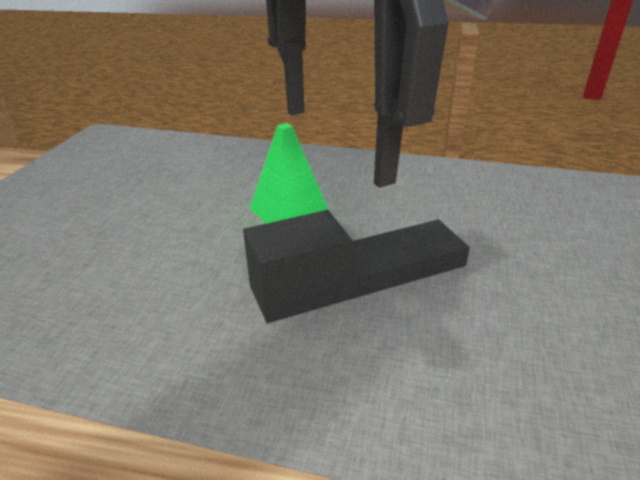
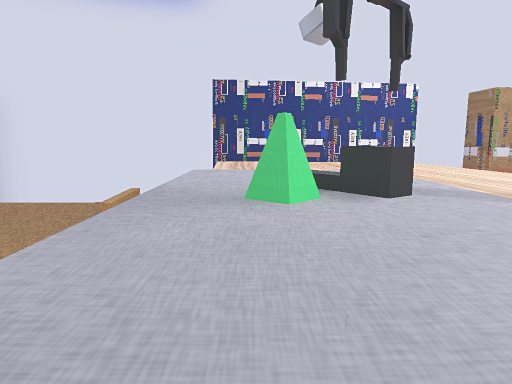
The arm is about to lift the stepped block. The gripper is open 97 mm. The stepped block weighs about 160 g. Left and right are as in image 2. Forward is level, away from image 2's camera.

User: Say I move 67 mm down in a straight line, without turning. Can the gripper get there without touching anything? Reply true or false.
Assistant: true
